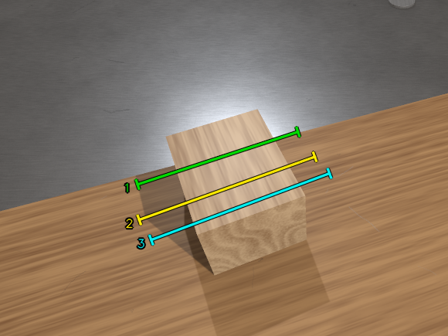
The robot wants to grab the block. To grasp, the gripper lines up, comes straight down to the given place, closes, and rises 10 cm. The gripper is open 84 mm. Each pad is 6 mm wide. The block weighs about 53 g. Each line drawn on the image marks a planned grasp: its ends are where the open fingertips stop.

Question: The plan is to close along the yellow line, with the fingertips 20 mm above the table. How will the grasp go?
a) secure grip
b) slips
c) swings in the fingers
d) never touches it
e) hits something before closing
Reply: a
